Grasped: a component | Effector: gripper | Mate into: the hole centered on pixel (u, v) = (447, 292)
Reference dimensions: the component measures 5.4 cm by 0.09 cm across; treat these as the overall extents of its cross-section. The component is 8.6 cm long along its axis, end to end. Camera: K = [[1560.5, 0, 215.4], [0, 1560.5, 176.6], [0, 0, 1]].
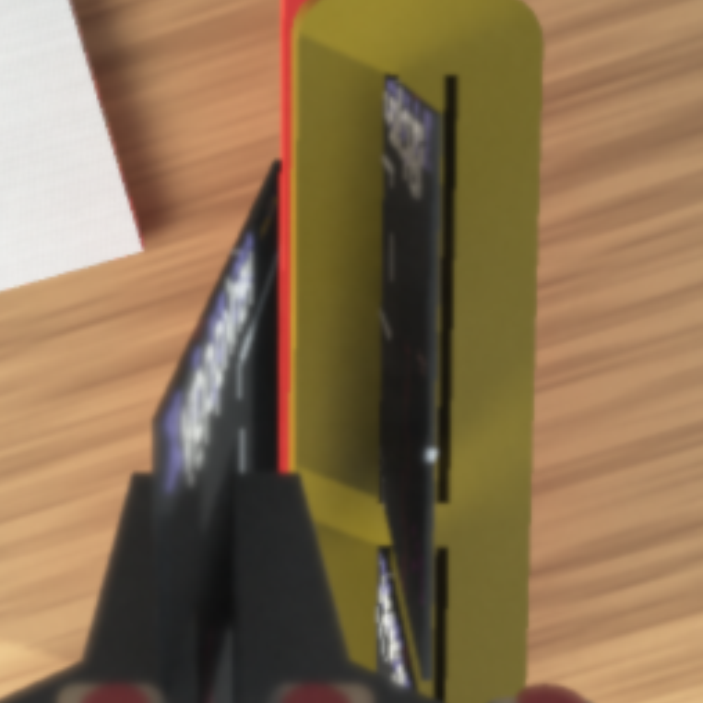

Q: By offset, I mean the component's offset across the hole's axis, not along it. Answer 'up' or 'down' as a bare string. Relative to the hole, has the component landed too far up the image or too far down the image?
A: down

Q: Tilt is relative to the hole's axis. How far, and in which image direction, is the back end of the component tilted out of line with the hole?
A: 6° to the left

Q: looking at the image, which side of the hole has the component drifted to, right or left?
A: left

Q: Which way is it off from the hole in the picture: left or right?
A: Left

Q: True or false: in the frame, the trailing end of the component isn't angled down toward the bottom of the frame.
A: False

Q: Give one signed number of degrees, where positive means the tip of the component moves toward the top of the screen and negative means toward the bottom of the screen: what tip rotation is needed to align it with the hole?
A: -5
